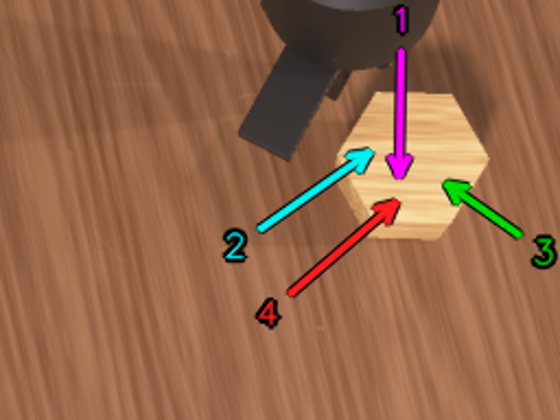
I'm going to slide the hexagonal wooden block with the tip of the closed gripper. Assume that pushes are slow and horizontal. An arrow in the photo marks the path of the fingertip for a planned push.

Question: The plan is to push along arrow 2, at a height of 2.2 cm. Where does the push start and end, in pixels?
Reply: From (260, 228) to (368, 153)

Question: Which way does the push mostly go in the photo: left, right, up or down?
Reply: right

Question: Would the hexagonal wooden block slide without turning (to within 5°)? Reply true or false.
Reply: false
